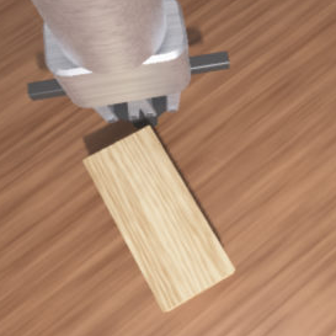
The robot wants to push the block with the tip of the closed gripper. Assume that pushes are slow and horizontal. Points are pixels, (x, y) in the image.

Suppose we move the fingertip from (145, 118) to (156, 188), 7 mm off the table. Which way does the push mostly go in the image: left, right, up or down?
down

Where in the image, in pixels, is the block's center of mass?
(159, 218)

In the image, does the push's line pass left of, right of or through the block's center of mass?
Through it

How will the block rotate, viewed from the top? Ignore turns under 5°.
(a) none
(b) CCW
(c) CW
a
